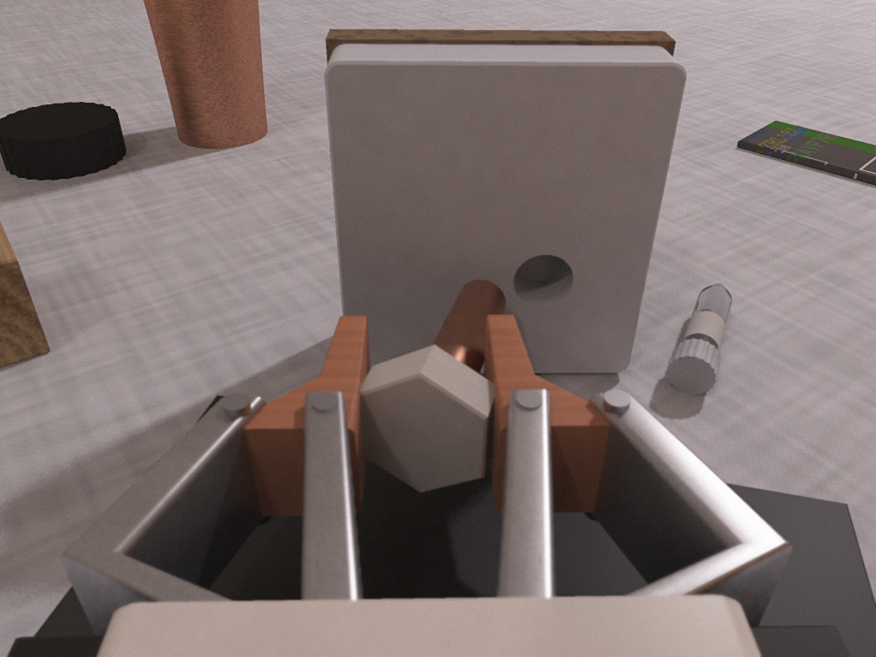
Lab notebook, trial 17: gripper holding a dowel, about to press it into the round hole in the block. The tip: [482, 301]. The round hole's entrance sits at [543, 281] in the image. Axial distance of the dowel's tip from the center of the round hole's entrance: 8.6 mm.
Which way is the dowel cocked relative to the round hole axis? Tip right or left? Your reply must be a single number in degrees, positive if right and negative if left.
15
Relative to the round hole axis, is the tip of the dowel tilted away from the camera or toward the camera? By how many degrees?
away, 7°
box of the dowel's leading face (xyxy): [458, 279, 506, 322]
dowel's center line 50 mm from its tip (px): [424, 426]
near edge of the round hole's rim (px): [539, 255]
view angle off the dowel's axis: 31°
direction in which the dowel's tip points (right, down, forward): [0.27, -0.50, 0.82]
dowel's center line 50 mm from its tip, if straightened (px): [499, 444]
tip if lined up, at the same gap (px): [548, 299]
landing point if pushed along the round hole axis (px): [479, 283]
